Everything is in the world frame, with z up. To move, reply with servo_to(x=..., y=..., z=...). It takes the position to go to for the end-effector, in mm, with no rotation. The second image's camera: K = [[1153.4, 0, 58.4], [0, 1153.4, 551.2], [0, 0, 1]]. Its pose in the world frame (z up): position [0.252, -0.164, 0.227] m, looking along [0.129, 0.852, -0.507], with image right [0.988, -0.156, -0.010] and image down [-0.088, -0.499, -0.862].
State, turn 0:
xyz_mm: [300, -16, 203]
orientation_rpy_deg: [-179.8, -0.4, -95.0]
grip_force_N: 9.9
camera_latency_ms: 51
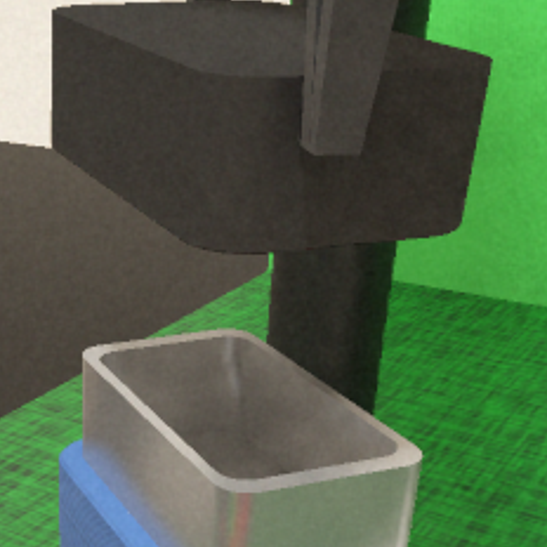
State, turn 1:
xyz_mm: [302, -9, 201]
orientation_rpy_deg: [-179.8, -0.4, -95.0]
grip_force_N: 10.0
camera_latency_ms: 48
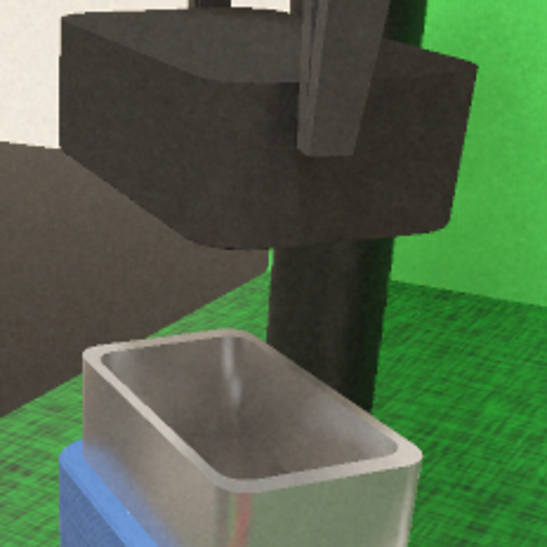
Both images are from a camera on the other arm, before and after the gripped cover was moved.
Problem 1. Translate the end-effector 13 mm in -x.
servo_to(x=289, y=-9, z=201)

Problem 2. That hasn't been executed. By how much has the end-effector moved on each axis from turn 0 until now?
[2, 7, -2]

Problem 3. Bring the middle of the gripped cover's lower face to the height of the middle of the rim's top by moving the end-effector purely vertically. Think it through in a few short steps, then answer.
Now at [302, -9, 201]
Move by [0, 0, -27]
x: 302 + 0 = 302
y: -9 + 0 = -9
z: 201 - 27 = 174
=> servo_to(x=302, y=-9, z=174)
